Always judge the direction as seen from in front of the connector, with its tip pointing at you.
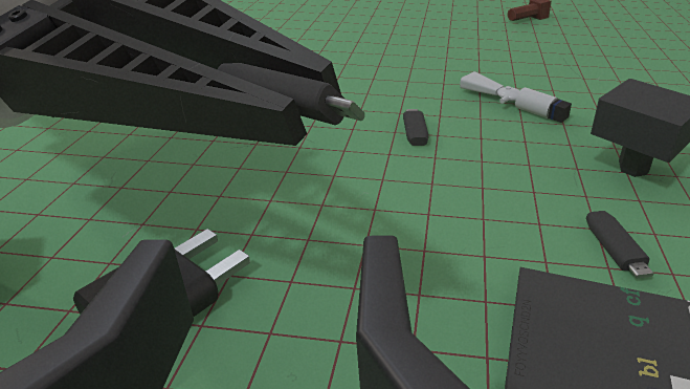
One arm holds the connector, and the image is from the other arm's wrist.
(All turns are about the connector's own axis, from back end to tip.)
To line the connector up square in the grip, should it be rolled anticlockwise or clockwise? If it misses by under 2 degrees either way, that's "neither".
Clockwise
